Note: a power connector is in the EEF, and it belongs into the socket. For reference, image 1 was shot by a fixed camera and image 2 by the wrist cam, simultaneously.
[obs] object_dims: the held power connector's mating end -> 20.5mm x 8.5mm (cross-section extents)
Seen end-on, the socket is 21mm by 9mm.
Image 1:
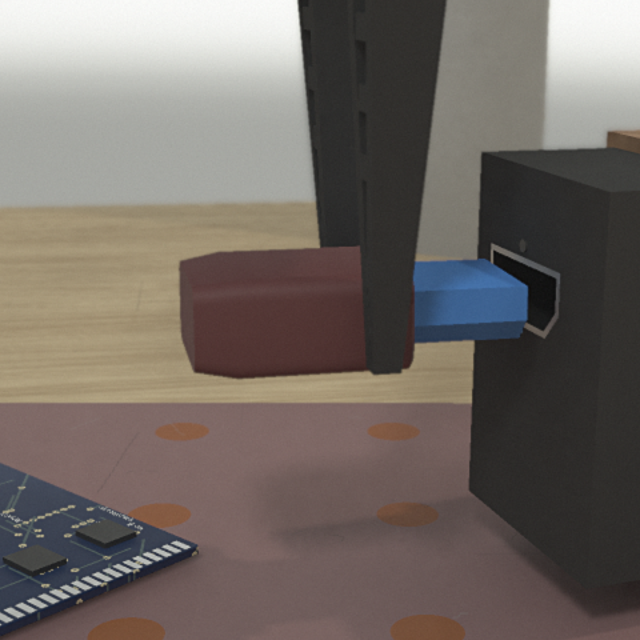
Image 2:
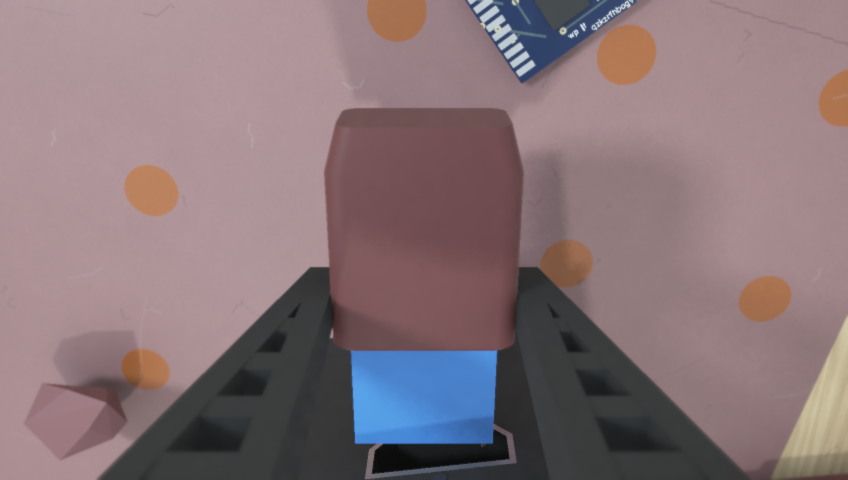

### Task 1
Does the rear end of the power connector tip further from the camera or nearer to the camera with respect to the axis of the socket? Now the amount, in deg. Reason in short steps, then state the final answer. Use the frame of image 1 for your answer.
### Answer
Tip at (505, 299)
30 mm back along its center line: (311, 308)
If it were straight, that would be at (319, 314)
The difference has a component of 9.6 px further from the camera
At about 2.19 px/mm, that's 9.6 / 2.19 = 4.4 mm
Its rear end leans asin(4.4 / 30) = 8° that way, so its tip points nearer to the camera
=> Further, 8°
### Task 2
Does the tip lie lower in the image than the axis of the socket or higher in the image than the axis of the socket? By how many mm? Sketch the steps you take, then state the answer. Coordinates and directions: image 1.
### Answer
Tip at (505, 299), socket at (522, 291)
Gap along the axis ≈ 3.9 mm
Pushed straight in, it lands at (528, 297)
Its miss has a component of 5.7 px toward the bottom of the picture
Scale that way ≈ 6.49 px/mm
Offset = 5.7 / 6.49 = 0.9 mm
=> Lower, 0.9 mm
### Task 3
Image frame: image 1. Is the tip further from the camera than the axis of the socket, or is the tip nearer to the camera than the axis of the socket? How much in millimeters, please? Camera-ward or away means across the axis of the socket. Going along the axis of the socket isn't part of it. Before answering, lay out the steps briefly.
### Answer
Image 1: tip at (505, 299), socket at (522, 291)
Image 2: tip at (423, 426), socket at (440, 447)
Let g be the gap along the axis, d the offset away from image 1's camera, and s the offset downward in image 1
s ≈ 0.9 mm
In image 1 it looks 2.6 mm out along the axis: 0.89 g + 0.46 d = 2.6
In image 2 it looks -1.9 mm across the axis (right is positive): 0.99 d - 0.16 s = -1.9
Solving: g = 3.8 mm, d = -1.8 mm
=> Nearer, 1.8 mm
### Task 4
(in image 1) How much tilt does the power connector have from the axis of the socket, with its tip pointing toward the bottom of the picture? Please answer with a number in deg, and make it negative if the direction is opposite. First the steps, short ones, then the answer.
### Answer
Tip at (505, 299)
30 mm back along its center line: (311, 308)
If it were straight, that would be at (319, 314)
The difference has a component of 6.2 px toward the top of the picture
At about 6.87 px/mm, that's 6.2 / 6.87 = 0.9 mm
Its rear end leans asin(0.9 / 30) = 2° that way, so its tip points toward the bottom of the picture
=> 2
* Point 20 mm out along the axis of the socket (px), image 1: (403, 301)
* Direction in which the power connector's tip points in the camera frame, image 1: [0.97, -0.05, 0.25]
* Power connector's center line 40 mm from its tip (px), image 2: (423, 178)
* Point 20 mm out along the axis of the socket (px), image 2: (420, 336)
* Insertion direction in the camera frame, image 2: [0.15, 0.92, 0.37]
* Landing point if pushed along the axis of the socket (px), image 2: (427, 447)
